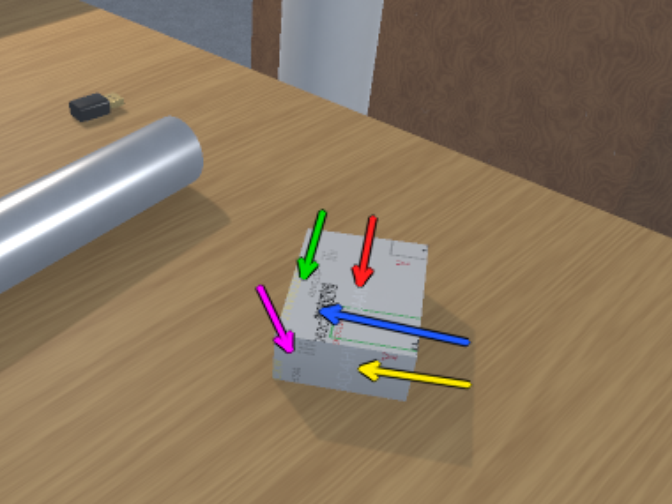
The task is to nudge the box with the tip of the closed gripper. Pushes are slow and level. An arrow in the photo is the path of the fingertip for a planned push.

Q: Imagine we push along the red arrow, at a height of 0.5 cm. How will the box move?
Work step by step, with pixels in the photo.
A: The push goes from (373, 218) to (359, 283).
In the photo, it goes mostly down.
The center of mass is at (353, 309). Projected to the push's height, it's at (351, 321).
The push's line passes through the center of mass.
Pushing down, through the center of mass, slides it with almost no turn.
Answer: It slides along with almost no turn.
